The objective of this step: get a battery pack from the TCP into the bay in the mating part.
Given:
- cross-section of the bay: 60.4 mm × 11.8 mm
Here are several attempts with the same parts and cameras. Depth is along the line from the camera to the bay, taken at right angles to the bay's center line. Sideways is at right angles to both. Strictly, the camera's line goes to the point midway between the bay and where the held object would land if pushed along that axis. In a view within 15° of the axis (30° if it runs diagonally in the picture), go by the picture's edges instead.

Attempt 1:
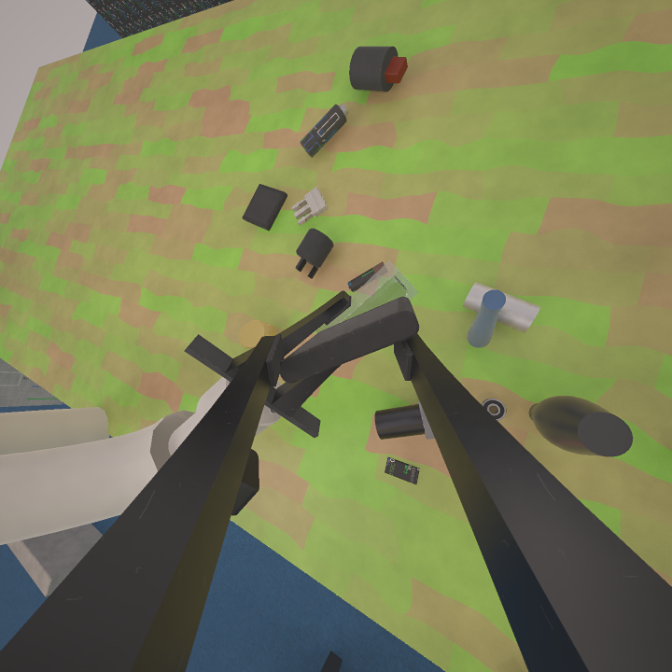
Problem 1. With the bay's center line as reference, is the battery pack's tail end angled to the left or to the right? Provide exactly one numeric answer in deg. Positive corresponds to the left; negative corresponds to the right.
+9
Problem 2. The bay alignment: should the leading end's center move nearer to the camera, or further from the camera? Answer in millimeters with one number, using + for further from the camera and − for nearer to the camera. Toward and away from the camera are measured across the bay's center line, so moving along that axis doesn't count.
+2.1
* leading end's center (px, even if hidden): (362, 322)
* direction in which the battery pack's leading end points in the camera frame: [0.21, -0.22, 0.95]

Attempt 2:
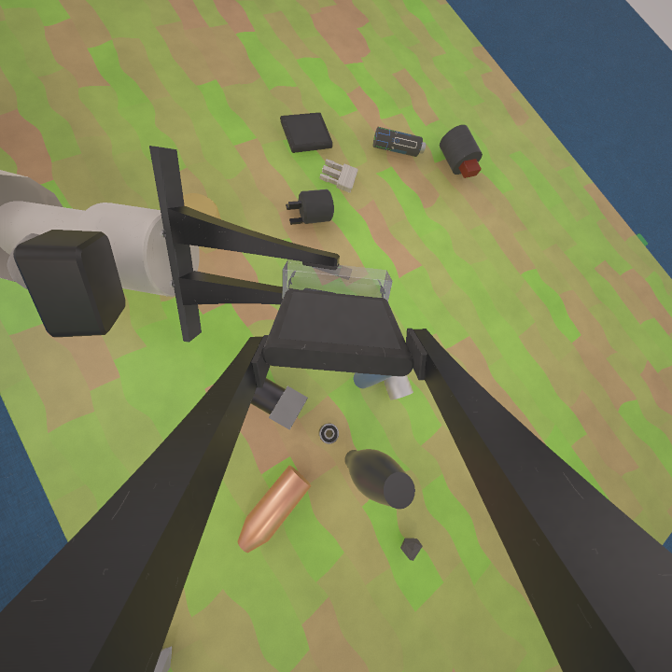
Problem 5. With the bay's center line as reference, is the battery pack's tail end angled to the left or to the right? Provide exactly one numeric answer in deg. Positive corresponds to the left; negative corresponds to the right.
0
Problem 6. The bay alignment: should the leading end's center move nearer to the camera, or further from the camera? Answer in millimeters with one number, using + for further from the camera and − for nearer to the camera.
0.0
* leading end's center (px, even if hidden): (336, 301)
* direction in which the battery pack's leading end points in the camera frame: [-0.01, -0.49, 0.87]

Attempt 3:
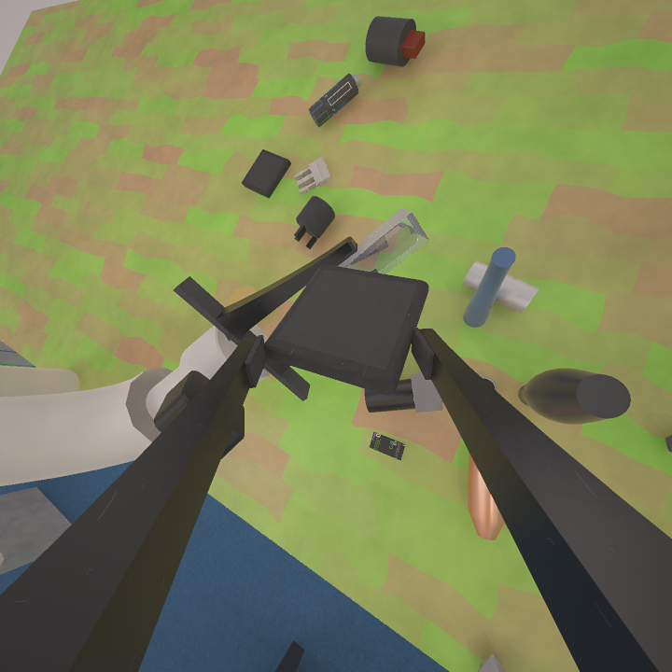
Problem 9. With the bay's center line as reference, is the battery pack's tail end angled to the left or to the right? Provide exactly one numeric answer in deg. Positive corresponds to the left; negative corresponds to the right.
+34
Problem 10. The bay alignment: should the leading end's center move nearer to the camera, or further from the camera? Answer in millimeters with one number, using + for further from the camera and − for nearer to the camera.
0.0
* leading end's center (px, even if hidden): (371, 278)
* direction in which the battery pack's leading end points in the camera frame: [0.39, -0.72, 0.57]

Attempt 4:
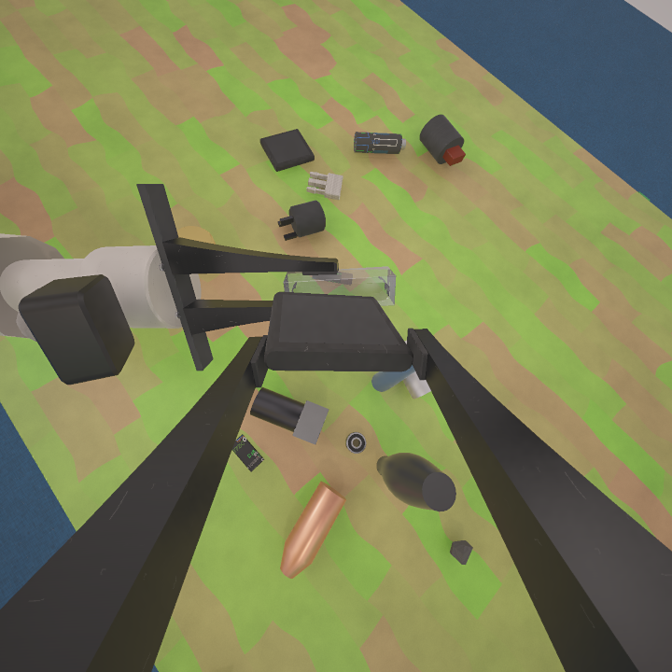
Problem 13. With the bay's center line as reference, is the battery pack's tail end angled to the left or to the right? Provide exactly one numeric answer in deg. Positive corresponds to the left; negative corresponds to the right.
-4
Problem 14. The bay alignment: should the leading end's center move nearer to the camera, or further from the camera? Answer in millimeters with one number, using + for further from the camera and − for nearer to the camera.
+1.1
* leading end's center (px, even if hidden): (326, 302)
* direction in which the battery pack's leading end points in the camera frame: [-0.13, -0.48, 0.87]

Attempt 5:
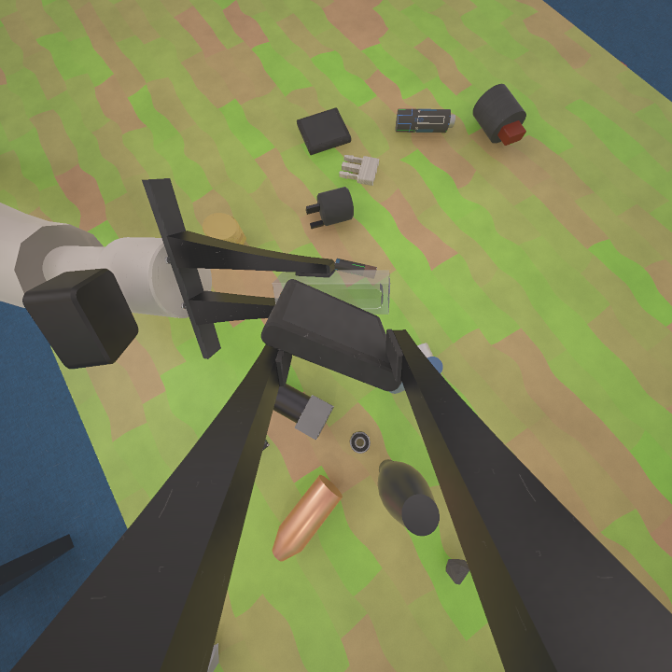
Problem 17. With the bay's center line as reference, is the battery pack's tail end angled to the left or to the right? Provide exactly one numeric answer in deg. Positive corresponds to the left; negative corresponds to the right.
-6
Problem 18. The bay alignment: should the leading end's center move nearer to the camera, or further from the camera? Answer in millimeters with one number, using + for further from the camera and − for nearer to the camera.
-1.5
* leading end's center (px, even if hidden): (333, 305)
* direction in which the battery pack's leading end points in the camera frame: [-0.01, -0.44, 0.90]

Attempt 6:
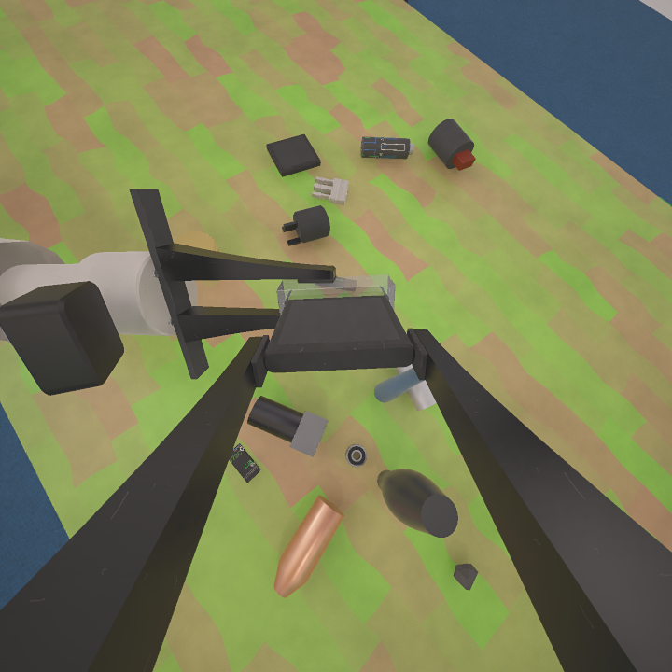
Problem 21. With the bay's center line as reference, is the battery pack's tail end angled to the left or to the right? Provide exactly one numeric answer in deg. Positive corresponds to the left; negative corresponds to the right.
0
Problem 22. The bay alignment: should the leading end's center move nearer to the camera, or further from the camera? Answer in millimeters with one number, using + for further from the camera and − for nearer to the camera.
0.0
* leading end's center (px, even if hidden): (336, 305)
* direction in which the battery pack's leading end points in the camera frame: [-0.01, -0.44, 0.90]

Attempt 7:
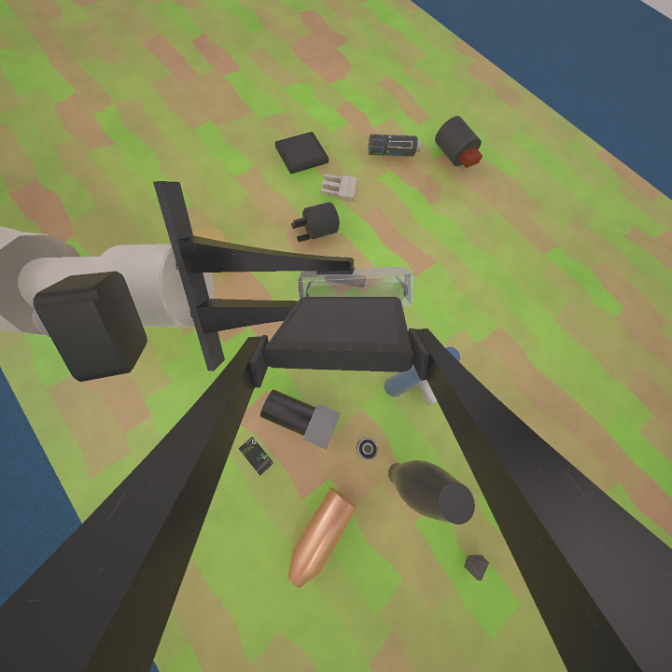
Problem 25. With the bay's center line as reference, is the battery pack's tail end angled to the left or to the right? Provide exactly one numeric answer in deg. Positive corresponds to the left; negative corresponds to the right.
+8
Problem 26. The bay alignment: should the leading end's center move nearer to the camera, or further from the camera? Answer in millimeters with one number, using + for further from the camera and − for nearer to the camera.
-2.5
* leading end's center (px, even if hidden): (348, 305)
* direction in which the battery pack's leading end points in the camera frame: [0.13, -0.45, 0.89]

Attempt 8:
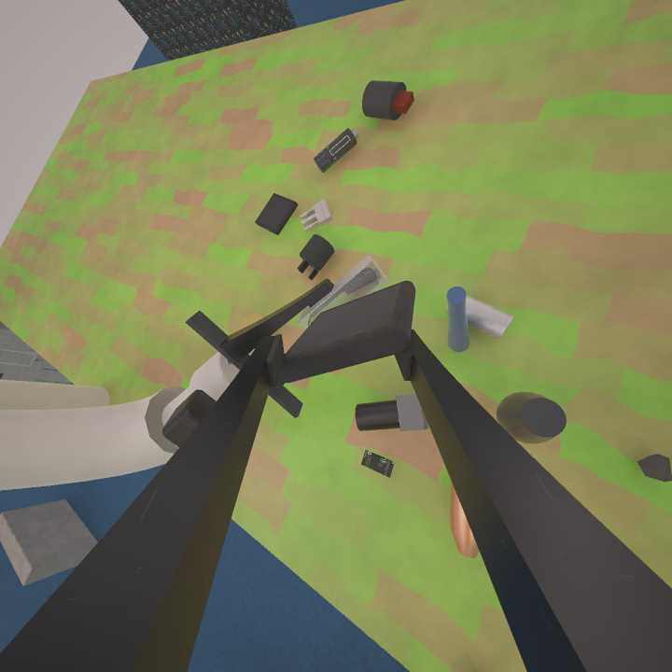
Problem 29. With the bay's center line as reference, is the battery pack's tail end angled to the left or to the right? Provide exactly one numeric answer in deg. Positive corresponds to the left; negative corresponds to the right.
+15
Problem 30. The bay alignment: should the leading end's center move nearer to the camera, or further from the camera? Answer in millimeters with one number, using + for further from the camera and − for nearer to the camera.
+9.1
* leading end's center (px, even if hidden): (364, 305)
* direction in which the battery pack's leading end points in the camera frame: [0.28, -0.44, 0.85]
